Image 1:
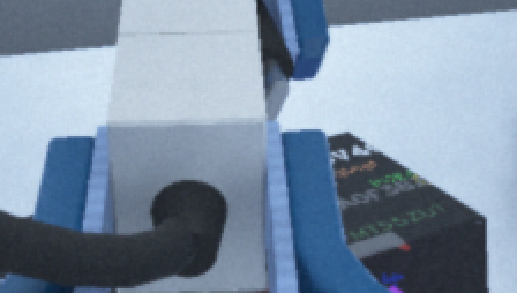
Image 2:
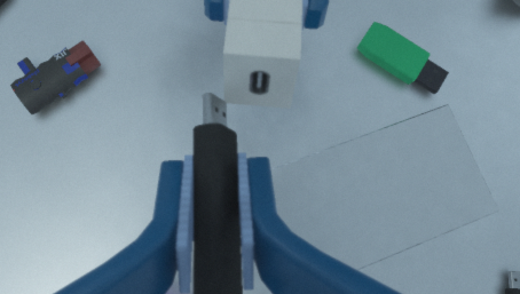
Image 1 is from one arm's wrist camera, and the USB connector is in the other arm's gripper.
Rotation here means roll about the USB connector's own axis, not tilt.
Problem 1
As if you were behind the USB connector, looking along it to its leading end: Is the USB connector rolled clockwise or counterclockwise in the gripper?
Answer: counterclockwise
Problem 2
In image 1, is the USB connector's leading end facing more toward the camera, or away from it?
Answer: toward
